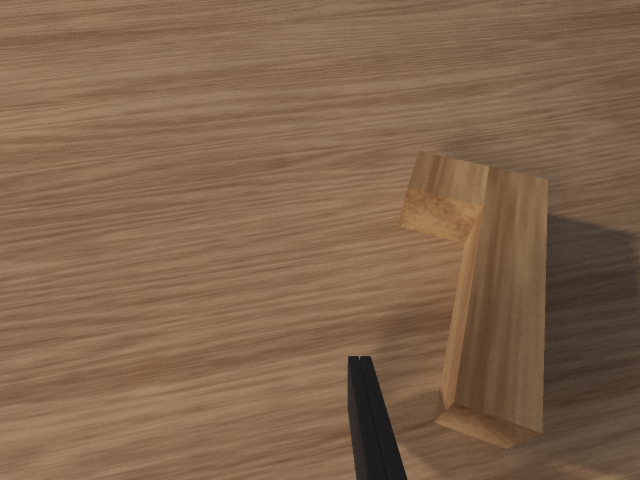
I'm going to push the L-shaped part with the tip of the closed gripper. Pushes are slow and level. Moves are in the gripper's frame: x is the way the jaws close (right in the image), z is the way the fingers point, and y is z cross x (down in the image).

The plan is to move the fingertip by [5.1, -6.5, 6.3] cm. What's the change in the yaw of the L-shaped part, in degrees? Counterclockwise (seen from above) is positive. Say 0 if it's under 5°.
-16
